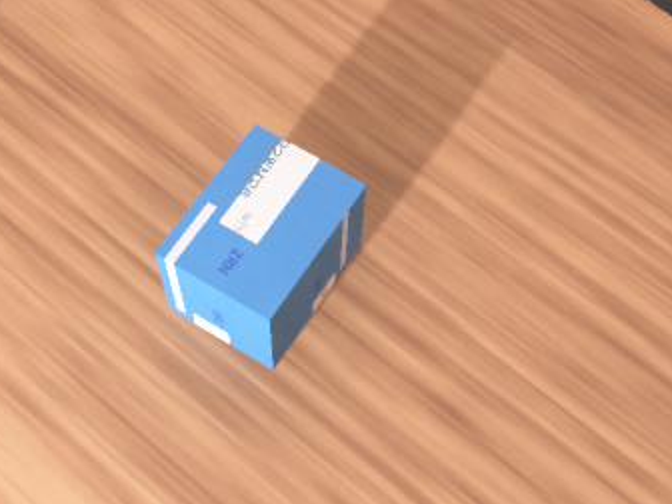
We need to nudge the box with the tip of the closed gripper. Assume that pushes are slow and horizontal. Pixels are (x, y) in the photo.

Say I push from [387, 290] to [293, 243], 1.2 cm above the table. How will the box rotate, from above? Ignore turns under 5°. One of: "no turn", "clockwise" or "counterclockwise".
counterclockwise
